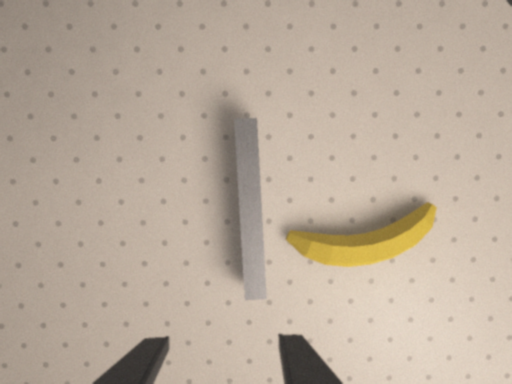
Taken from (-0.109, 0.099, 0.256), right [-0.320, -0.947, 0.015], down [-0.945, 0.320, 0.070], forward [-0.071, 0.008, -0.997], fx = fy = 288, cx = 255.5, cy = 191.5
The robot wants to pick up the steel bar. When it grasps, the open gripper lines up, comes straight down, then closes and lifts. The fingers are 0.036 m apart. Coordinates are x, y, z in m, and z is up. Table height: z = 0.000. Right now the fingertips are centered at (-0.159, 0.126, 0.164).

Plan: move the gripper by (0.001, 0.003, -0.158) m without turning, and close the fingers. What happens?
A finger hits the steel bar on the way in.

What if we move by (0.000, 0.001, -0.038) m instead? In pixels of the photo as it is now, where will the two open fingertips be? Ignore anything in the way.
(190, 294) and (267, 293)

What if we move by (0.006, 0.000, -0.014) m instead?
(174, 306) and (269, 304)

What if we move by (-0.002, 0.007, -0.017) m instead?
(165, 325) and (257, 323)

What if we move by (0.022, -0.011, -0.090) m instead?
(214, 221) and (270, 220)
